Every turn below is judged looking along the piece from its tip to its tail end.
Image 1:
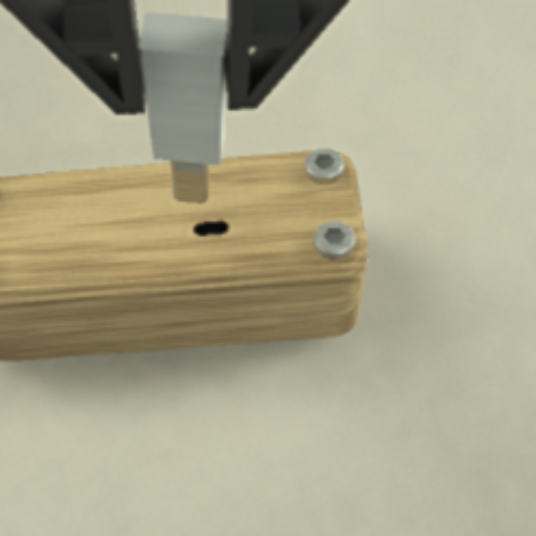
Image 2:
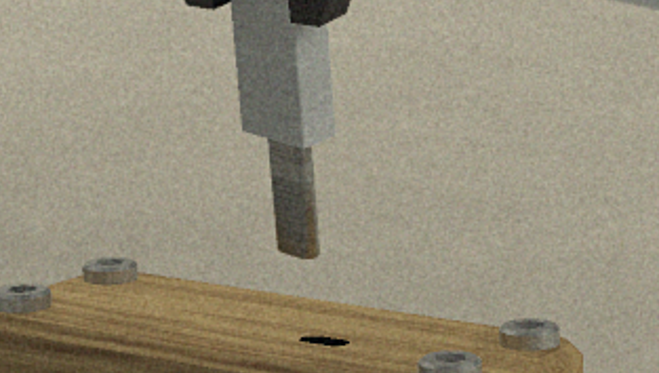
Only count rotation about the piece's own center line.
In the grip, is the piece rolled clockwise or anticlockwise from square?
anticlockwise
